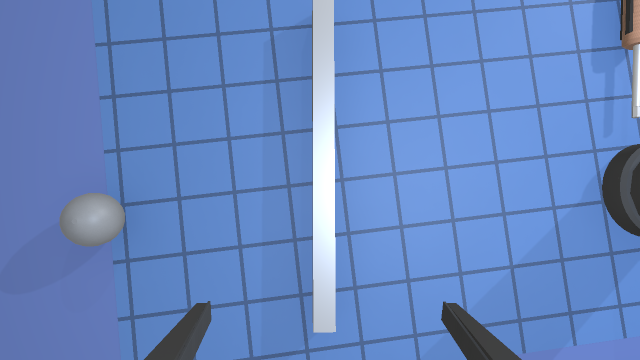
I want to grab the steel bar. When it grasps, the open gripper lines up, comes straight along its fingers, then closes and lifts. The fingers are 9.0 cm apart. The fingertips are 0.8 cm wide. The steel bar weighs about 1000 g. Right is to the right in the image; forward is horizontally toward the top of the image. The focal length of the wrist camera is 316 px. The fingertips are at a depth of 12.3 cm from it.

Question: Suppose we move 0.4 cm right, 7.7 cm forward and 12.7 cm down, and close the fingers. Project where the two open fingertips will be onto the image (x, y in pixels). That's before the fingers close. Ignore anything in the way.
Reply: (265, 155) and (377, 157)

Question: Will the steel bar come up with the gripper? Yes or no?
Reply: No
